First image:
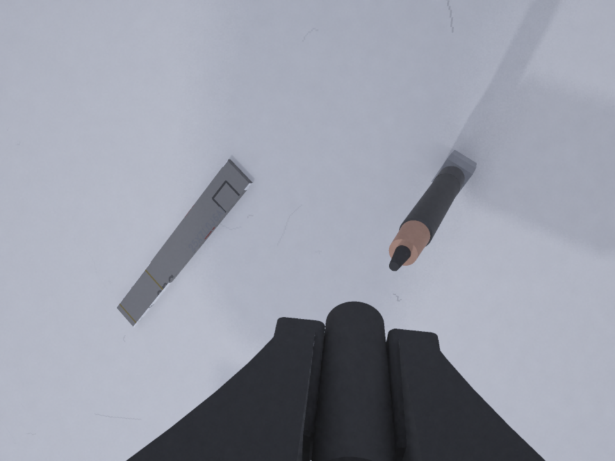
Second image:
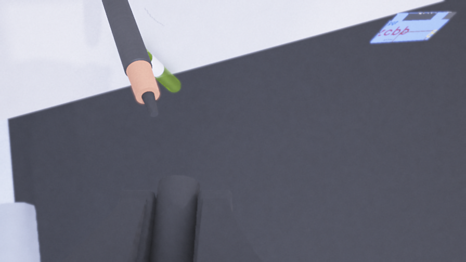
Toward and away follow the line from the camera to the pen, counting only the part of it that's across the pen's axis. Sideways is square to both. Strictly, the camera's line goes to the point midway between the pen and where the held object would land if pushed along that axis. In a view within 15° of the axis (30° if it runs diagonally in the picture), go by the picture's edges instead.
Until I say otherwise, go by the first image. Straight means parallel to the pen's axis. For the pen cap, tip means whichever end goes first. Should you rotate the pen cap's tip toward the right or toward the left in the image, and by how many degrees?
Toward the right, 20°
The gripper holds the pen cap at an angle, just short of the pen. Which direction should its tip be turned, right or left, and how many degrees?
Right, 20 degrees
